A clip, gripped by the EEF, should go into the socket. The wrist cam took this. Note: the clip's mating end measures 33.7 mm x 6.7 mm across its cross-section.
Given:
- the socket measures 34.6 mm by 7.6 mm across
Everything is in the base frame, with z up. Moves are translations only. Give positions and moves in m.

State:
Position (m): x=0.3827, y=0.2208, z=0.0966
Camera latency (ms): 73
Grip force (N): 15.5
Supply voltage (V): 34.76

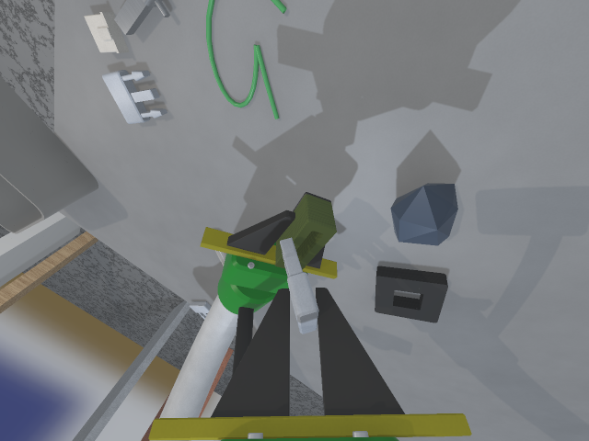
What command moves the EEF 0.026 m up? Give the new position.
x=0.3827, y=0.2208, z=0.1226
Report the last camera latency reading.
73 ms
